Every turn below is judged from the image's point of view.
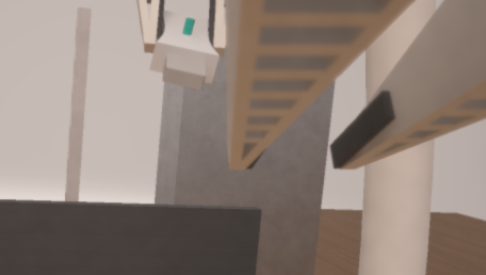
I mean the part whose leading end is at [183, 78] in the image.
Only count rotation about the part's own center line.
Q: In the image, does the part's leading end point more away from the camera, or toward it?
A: Toward

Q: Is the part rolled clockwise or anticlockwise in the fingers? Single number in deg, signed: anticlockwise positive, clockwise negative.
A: -9.2

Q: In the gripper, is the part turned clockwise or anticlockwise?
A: Clockwise
